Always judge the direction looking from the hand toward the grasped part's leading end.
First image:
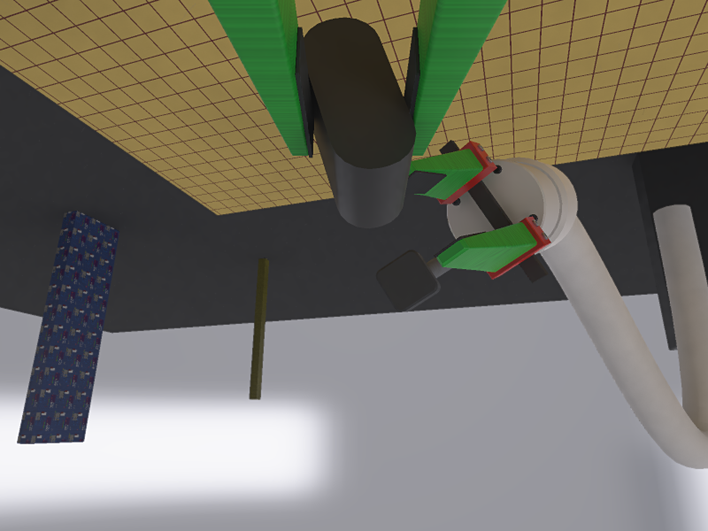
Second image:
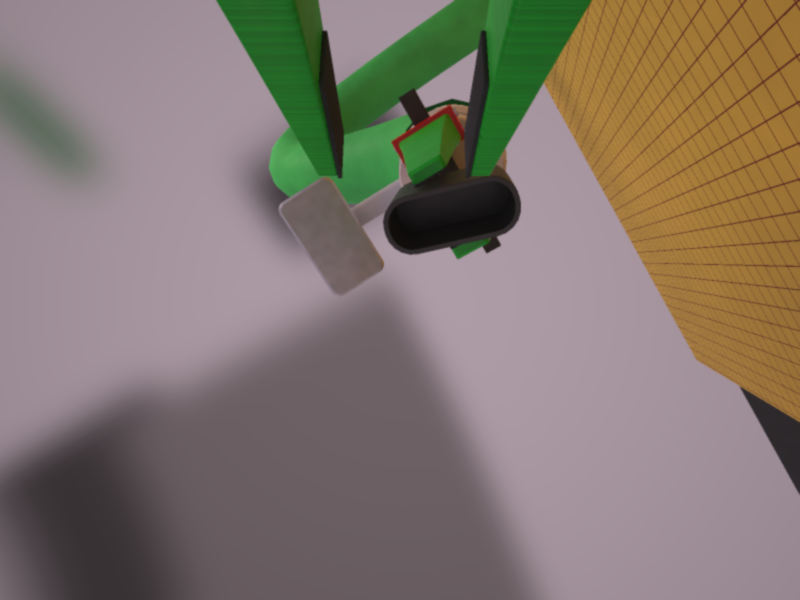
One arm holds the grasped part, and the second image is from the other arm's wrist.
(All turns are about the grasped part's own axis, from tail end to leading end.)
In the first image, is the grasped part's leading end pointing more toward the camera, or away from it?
Away
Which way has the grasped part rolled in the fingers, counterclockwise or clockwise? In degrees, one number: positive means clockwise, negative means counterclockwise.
-17
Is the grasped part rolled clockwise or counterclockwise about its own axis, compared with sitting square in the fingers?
Counterclockwise
